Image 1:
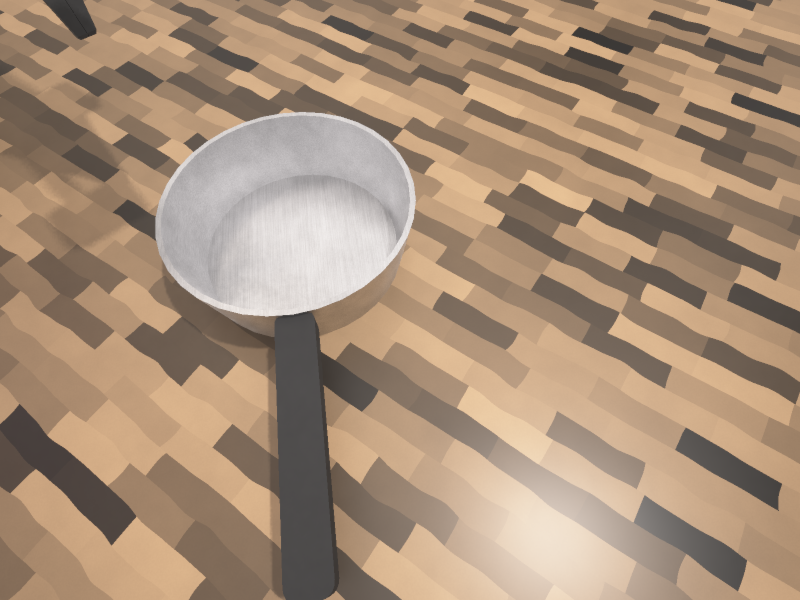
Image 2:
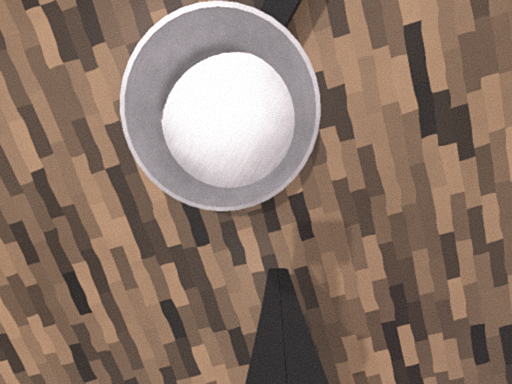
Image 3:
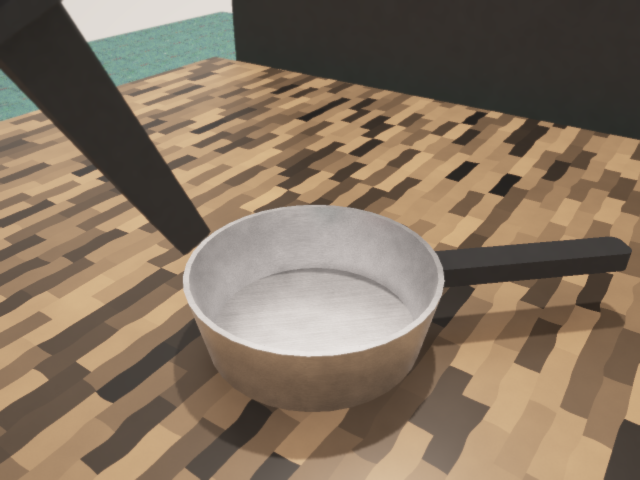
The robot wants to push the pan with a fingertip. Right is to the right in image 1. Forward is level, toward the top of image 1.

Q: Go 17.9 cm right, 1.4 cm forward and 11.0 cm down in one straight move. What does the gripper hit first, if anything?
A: The pan
